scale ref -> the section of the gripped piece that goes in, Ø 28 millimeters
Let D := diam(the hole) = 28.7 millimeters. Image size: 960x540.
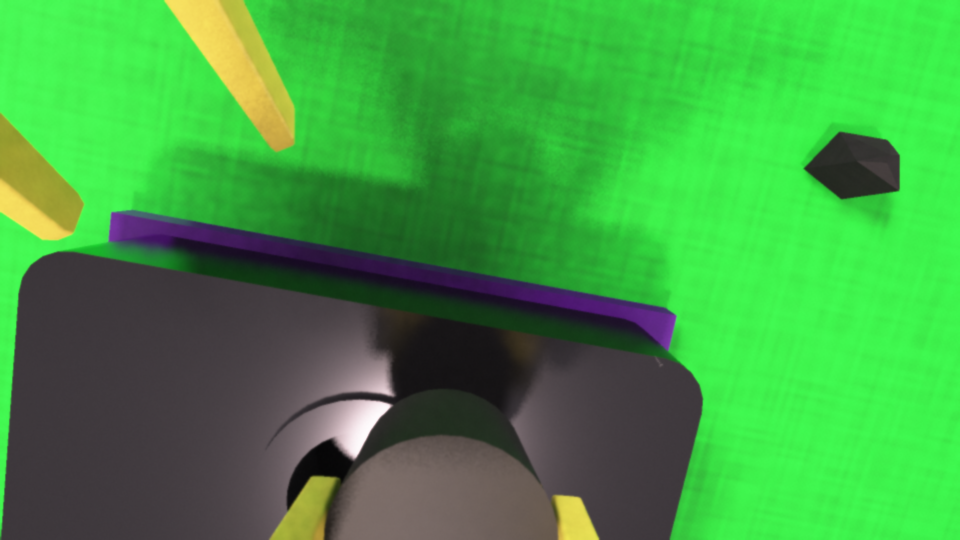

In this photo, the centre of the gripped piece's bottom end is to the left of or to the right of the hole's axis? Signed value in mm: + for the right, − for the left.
12.4
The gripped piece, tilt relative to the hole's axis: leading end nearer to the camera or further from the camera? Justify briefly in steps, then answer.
Leading end at [442, 468]
10 mm back along its center line: [442, 498]
If it were straight, that would be at [439, 500]
The difference has a component of 1.7 px nearer to the camera
At about 6.42 px/mm, that's 1.7 / 6.42 = 0.3 mm
Its back end leans asin(0.3 / 10) = 2° that way, so its leading end points further from the camera
Answer: further
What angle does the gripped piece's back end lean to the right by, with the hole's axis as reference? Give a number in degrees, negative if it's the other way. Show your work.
Leading end at [442, 468]
10 mm back along its center line: [442, 498]
If it were straight, that would be at [439, 500]
The difference has a component of 2.4 px to the right
At about 6.87 px/mm, that's 2.4 / 6.87 = 0.3 mm
Its back end leans asin(0.3 / 10) = 2° that way, so its leading end points to the left
Answer: 2
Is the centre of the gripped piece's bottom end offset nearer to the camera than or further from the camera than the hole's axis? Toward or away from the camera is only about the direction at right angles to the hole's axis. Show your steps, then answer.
Leading end at [442, 468], hole at [361, 503]
Gap along the axis ≈ 16.7 mm
Pushed straight in, it lands at [447, 426]
Its miss has a component of 93.8 px nearer to the camera
Scale that way ≈ 4.95 px/mm
Offset = 93.8 / 4.95 = 18.9 mm
Answer: nearer
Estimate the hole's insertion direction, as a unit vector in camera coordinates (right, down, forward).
[-0.01, -0.16, 0.99]
